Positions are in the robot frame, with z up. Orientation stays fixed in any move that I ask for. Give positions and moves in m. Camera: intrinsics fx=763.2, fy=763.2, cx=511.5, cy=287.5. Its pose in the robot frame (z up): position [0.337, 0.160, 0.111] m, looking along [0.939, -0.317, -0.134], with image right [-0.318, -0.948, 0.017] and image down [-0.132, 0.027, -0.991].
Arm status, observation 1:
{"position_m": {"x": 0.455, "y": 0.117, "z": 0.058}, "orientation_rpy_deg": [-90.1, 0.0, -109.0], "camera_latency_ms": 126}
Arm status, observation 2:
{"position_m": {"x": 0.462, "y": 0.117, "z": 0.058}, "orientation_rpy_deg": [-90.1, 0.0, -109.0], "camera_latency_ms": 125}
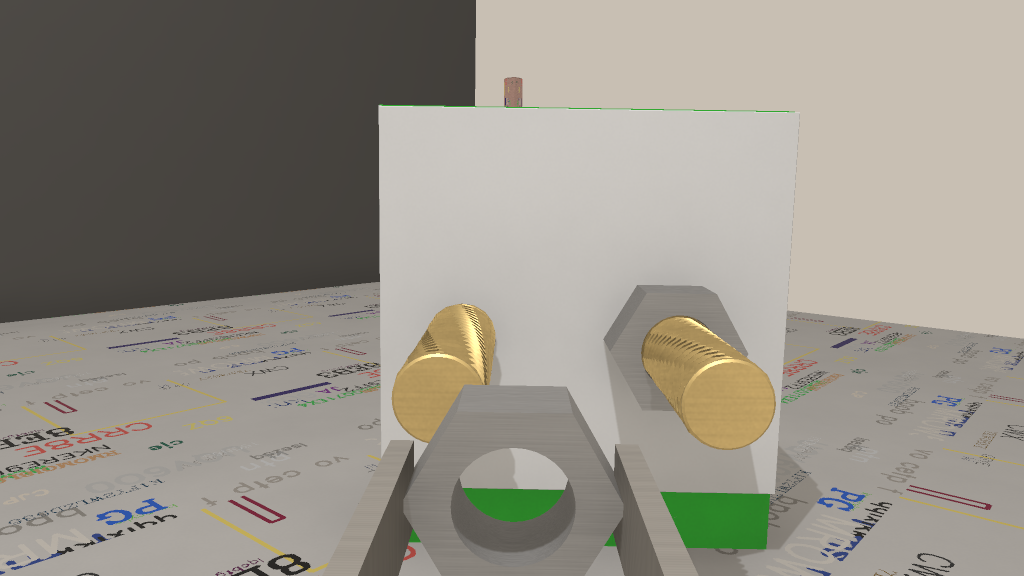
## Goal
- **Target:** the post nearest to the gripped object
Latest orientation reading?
[-90.1, 0.0, -109.0]
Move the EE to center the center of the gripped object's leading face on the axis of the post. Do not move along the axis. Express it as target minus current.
{"x": 0.005, "y": 0.015, "z": 0.008}
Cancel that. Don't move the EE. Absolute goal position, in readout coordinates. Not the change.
{"x": 0.462, "y": 0.117, "z": 0.058}
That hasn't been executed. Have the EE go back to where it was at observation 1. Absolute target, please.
{"x": 0.455, "y": 0.117, "z": 0.058}
